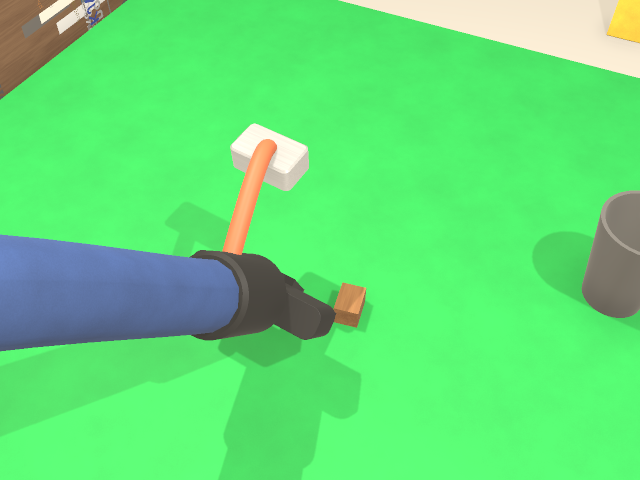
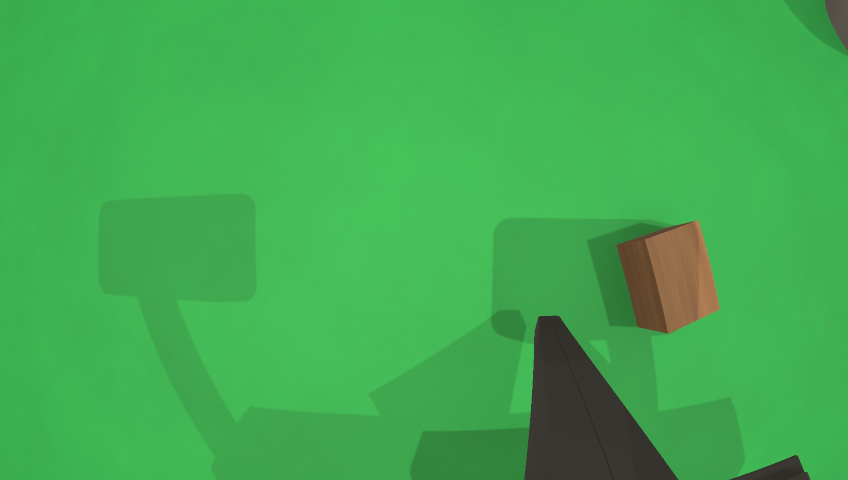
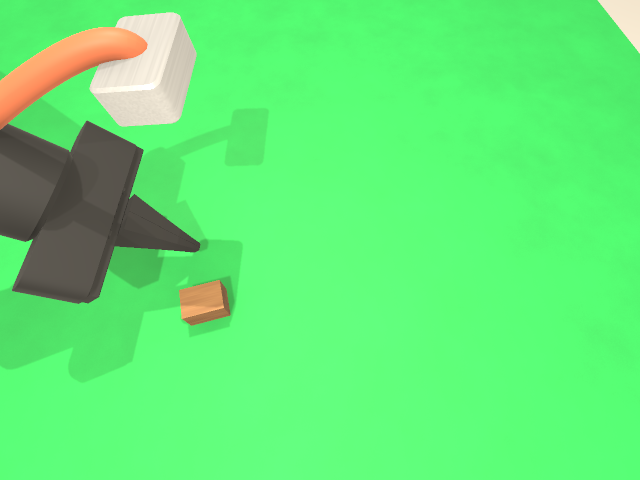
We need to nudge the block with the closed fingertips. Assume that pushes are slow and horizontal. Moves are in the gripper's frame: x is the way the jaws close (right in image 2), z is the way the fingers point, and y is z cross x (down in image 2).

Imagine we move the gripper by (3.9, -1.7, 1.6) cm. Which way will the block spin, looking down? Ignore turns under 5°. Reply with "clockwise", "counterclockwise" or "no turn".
clockwise

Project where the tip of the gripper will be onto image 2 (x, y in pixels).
(658, 241)

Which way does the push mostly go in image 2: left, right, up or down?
right

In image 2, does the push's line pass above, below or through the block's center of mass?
Above it
